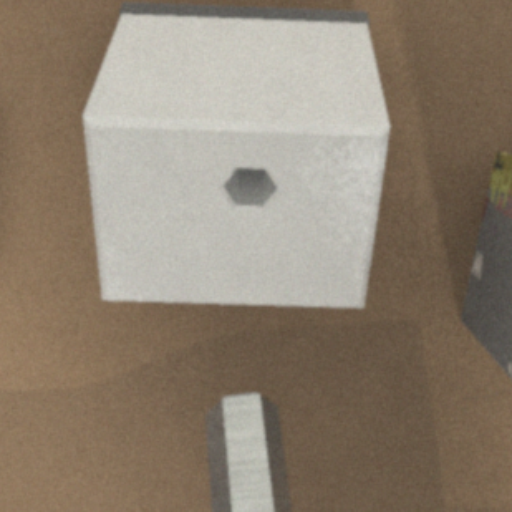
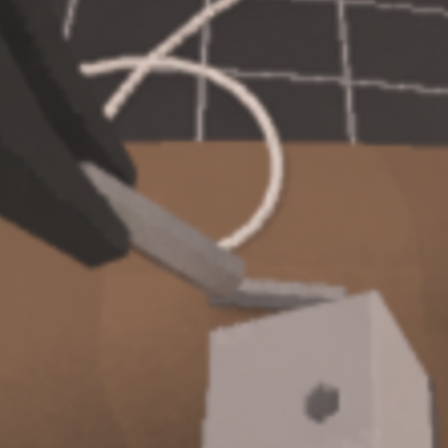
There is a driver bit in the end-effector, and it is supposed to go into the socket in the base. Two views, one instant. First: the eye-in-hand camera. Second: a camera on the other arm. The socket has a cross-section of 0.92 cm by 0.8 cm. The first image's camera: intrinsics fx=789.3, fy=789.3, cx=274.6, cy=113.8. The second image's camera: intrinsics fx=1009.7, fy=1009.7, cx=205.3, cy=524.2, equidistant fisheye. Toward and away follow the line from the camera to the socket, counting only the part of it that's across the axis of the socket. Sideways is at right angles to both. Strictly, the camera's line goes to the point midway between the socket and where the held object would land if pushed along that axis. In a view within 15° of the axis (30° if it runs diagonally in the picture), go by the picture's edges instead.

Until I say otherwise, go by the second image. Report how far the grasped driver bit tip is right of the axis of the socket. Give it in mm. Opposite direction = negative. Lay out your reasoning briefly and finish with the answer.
Tip at (229, 280), socket at (320, 402)
Gap along the axis ≈ 44.2 mm
Pushed straight in, it lands at (324, 402)
Its miss has a component of 3.9 px right
Scale that way ≈ 4.74 px/mm
Offset = 3.9 / 4.74 = 0.8 mm
Final answer: 0.8

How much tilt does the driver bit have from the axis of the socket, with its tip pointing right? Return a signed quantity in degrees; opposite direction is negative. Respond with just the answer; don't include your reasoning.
15
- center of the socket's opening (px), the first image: (250, 189)
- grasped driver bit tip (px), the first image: (241, 406)
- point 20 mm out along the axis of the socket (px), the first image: (246, 272)
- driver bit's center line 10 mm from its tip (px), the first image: (250, 491)
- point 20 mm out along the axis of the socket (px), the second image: (280, 352)
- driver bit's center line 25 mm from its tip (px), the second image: (130, 219)
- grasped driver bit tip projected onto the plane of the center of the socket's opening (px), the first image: (250, 184)

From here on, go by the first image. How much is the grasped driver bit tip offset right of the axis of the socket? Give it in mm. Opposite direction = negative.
0.0

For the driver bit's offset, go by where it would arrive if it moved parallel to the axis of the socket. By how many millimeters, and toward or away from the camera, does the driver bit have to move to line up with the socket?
1.0 mm away from the camera.

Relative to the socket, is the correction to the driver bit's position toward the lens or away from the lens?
Away from the lens

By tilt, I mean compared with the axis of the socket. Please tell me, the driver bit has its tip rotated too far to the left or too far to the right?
Too far to the left.

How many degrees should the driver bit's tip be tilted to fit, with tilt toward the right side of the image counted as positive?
8°
